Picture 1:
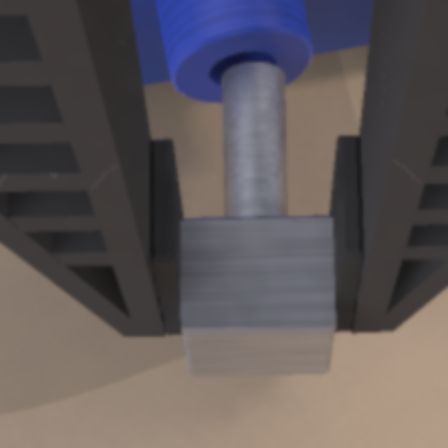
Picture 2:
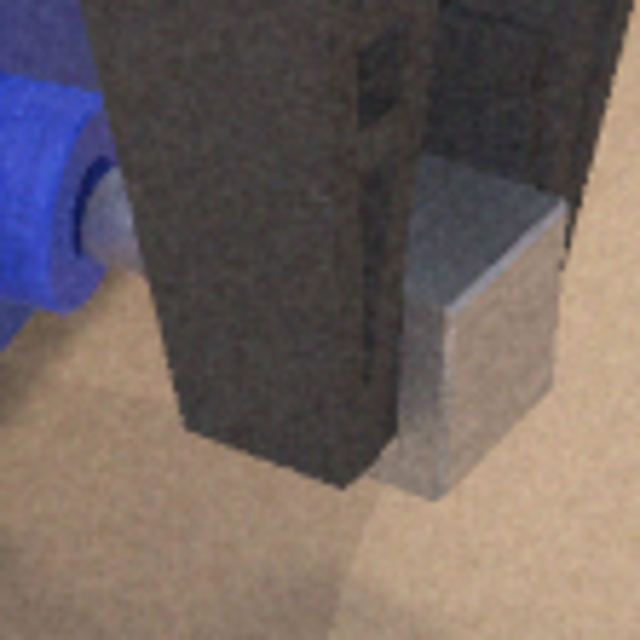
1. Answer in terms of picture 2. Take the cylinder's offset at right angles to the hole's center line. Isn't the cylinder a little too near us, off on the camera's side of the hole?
No

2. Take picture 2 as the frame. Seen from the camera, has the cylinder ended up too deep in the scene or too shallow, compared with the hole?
Too deep

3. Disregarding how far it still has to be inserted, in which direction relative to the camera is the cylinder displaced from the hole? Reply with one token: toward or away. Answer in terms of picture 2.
away

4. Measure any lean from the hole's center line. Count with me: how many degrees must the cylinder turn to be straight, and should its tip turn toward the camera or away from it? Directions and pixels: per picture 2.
8 degrees, toward the camera.

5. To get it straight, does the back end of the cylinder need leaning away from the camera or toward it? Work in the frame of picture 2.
Away from the camera

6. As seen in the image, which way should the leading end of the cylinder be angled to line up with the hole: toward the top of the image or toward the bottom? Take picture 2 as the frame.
bottom

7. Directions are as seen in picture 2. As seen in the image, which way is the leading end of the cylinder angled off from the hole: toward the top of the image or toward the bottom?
top
